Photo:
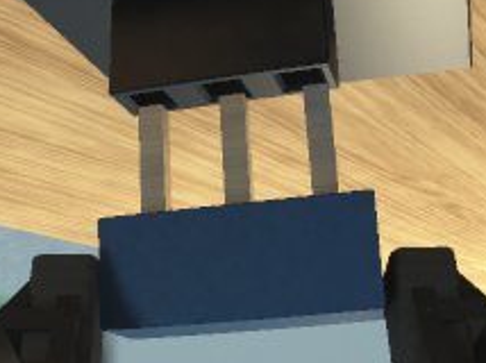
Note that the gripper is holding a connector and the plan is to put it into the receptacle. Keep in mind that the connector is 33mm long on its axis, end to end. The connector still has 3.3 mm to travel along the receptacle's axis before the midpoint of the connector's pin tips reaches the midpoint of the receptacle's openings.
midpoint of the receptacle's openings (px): [223, 91]
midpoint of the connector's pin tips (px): [233, 99]
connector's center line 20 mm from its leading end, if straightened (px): [236, 234]
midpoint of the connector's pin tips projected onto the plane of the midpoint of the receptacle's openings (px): [233, 79]
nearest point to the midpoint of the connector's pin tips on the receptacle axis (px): [224, 111]
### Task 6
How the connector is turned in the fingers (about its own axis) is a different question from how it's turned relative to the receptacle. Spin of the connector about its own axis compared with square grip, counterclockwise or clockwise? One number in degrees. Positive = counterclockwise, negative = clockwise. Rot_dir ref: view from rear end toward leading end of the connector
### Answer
11.7
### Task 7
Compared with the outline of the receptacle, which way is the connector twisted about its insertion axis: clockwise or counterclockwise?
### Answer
It's twisted clockwise.
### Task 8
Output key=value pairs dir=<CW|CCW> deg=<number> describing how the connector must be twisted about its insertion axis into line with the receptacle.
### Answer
dir=CCW deg=5.6
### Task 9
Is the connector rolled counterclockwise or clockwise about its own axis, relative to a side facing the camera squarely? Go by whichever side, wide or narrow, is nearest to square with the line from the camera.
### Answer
counterclockwise
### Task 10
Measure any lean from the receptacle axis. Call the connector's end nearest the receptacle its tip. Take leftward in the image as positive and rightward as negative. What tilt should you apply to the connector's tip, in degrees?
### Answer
-2.0°
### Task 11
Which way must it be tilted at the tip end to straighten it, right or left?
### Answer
right
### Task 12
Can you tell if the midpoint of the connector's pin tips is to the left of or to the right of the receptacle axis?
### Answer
right
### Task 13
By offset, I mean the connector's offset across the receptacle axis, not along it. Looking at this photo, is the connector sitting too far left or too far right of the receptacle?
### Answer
It's sitting too far right.
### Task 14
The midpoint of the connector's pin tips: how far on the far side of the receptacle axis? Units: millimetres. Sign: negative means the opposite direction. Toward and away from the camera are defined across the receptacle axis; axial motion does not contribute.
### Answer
-4.3
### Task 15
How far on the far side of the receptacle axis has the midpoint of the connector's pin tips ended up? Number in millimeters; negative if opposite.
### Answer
-4.3
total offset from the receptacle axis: 4.5 mm
